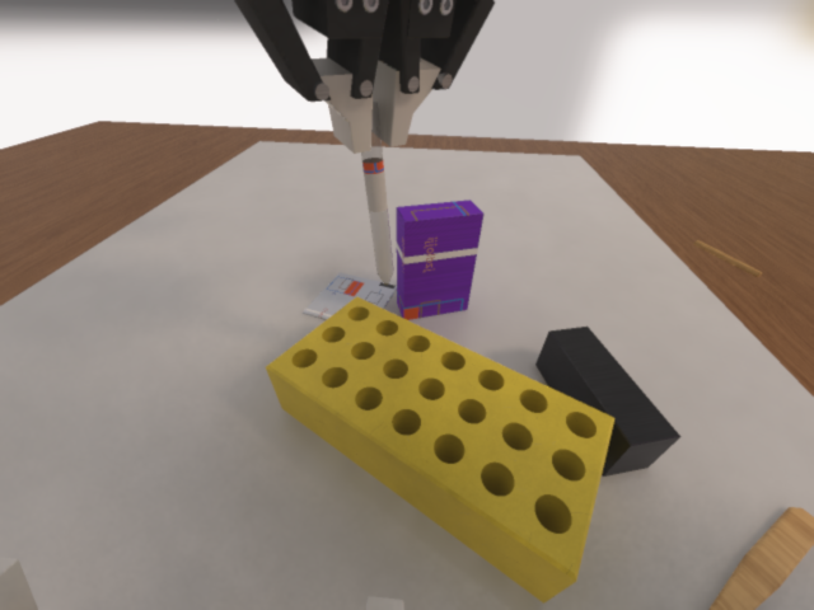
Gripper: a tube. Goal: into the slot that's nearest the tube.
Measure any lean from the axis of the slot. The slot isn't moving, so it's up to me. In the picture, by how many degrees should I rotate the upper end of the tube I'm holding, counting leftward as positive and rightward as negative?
-4°

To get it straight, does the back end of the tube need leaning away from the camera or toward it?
Toward the camera

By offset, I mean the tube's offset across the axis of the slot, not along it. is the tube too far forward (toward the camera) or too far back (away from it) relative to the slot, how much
too far back, 5.4 mm

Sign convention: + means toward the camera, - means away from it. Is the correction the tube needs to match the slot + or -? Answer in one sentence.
The correction is +.
